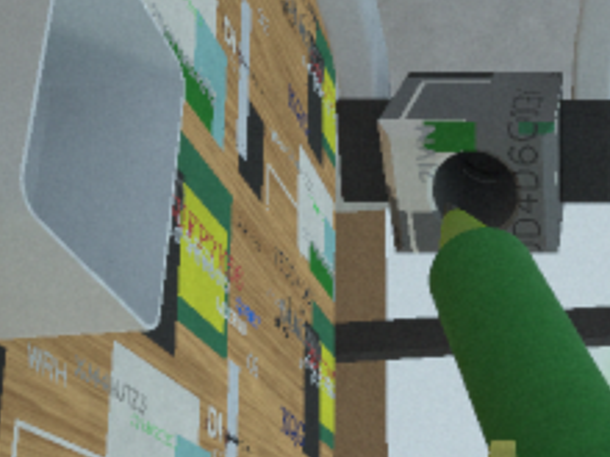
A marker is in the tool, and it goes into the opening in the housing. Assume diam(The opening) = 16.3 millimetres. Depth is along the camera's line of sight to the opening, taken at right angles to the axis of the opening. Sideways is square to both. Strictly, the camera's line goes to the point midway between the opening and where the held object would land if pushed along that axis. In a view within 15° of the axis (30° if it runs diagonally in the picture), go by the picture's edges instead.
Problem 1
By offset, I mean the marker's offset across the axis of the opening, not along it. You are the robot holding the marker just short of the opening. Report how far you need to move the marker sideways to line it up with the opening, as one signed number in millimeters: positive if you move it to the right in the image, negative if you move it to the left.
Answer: +3 mm
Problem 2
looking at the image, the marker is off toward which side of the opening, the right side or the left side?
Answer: the left side
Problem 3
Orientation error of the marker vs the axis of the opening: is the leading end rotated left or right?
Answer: Left
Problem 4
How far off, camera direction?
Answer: 5 mm too close to the camera.
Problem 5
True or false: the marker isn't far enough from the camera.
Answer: True
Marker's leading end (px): [448, 207]
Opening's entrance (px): [474, 194]
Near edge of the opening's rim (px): [487, 155]
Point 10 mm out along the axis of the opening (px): [467, 214]
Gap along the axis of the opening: 21 mm
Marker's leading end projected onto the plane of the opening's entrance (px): [464, 163]
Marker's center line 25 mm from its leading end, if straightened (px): [424, 272]
